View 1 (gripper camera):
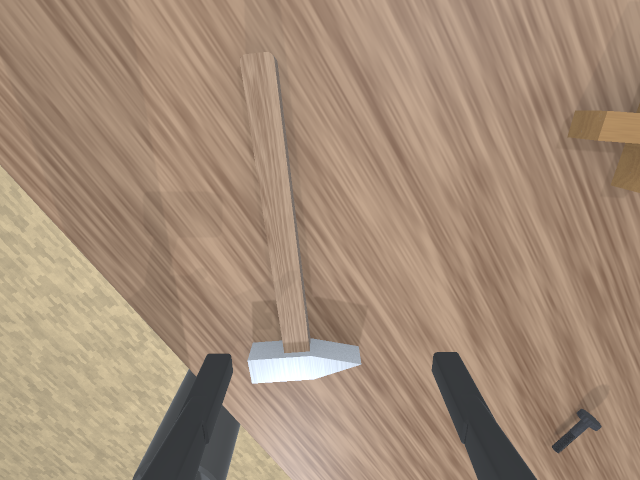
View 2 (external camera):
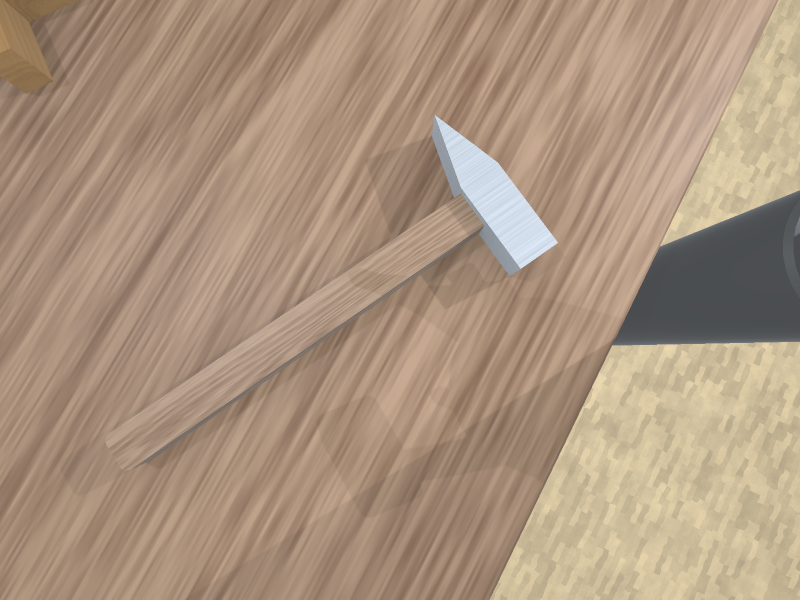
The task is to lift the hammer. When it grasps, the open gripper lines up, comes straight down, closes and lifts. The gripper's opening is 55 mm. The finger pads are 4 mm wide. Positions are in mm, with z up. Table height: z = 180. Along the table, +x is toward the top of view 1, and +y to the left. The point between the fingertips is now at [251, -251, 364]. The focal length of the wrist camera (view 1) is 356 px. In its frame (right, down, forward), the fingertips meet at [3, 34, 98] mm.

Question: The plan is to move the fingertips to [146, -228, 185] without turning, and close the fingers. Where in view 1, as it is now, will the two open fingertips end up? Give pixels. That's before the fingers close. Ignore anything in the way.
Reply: [266, 322] and [330, 322]

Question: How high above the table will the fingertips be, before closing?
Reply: 5 mm

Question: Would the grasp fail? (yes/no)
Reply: no
